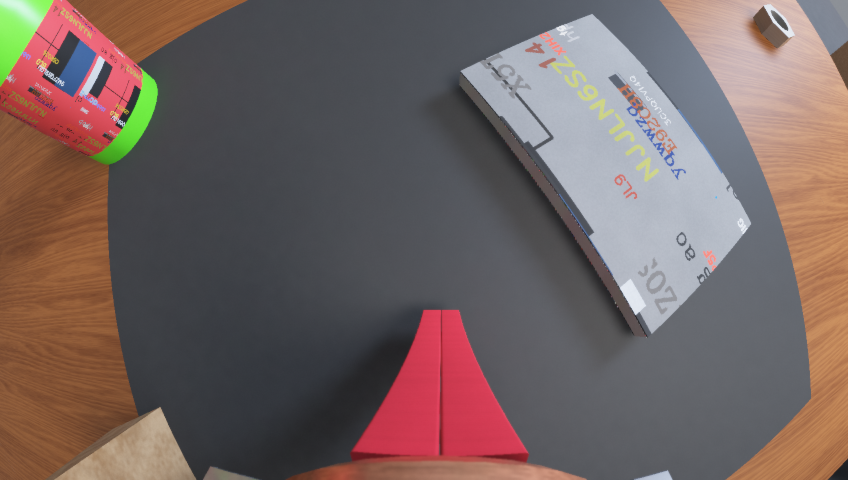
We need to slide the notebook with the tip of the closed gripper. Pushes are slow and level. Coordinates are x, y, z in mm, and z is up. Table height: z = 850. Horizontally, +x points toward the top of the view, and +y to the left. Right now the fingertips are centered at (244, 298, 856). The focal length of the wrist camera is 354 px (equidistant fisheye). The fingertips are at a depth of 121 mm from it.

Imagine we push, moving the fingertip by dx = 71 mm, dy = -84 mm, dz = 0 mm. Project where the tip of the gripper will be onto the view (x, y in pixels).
(631, 140)

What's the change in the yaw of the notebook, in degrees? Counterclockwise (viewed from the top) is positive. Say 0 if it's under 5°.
0
